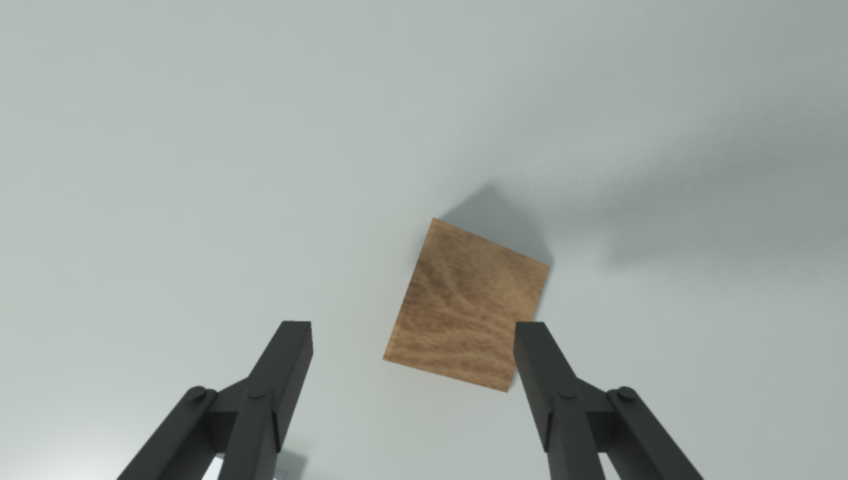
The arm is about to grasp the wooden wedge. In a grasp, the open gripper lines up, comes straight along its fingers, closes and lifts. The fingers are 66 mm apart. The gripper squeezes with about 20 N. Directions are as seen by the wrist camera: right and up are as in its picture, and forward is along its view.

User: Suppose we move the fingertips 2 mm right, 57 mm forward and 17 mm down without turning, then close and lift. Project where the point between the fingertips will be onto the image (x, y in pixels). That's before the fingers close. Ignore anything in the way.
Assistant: (420, 352)

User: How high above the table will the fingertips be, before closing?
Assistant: -10 mm

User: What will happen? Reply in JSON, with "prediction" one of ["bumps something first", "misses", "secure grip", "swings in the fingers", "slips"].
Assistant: {"prediction": "bumps something first"}
